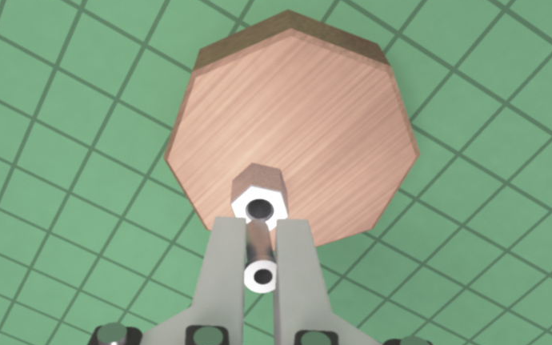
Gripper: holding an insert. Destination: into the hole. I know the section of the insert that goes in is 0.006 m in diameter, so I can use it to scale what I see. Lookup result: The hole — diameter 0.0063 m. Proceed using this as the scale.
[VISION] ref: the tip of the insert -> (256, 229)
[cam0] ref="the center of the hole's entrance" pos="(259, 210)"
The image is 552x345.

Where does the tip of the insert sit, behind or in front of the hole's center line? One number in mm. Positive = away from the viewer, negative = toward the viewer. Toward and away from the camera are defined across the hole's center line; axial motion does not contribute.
0
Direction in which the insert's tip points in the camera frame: [-0.02, -0.42, 0.91]
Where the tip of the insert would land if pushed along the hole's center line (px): (257, 210)
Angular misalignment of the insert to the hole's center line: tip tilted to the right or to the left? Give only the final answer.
Left
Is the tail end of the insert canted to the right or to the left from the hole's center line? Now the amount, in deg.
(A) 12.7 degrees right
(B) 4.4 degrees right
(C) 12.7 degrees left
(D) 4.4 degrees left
B
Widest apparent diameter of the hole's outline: 24 px
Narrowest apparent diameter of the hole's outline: 20 px
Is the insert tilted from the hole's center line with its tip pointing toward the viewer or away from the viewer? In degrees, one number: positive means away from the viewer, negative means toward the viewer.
6.2
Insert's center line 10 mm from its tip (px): (259, 252)
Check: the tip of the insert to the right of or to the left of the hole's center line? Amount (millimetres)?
1 mm left
